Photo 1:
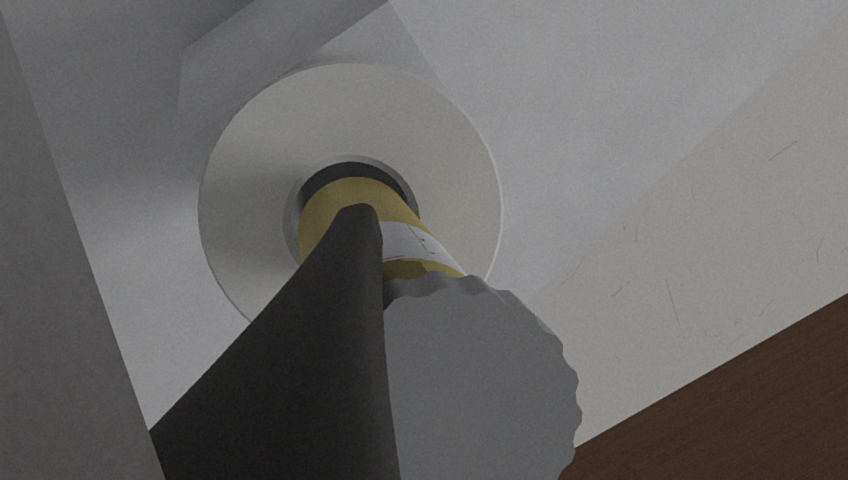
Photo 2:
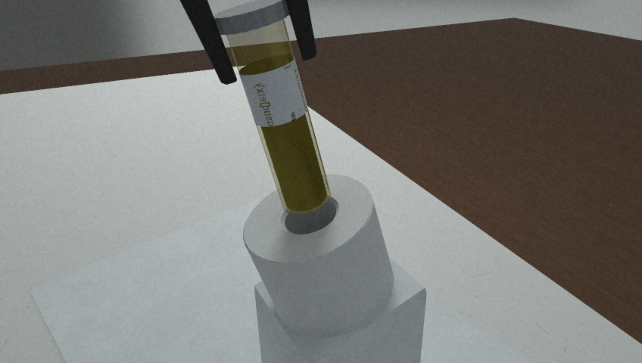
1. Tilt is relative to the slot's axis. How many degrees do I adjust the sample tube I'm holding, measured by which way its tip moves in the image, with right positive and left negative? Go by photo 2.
3°
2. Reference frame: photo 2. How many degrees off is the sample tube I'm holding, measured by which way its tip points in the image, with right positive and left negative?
-3°
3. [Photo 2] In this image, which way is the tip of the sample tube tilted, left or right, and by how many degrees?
Left, 3 degrees
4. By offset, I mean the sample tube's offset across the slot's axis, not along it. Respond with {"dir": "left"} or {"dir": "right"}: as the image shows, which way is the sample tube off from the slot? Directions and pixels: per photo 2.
{"dir": "right"}
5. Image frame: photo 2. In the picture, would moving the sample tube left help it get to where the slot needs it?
Yes
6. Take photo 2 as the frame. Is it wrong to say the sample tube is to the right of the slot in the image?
No
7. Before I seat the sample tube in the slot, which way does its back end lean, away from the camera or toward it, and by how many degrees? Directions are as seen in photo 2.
Away from the camera, by 5 degrees.
